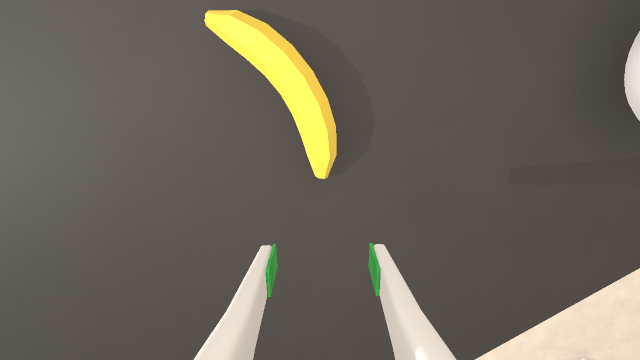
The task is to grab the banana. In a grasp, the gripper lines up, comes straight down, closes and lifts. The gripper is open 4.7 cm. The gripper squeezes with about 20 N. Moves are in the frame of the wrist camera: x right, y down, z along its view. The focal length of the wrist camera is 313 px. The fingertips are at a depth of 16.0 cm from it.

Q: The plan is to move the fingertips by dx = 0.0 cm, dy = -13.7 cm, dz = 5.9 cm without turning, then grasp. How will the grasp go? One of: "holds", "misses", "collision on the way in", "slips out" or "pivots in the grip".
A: collision on the way in

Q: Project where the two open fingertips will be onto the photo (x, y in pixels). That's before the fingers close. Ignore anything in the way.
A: (287, 39) and (355, 38)

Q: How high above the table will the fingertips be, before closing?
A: 1.0 cm
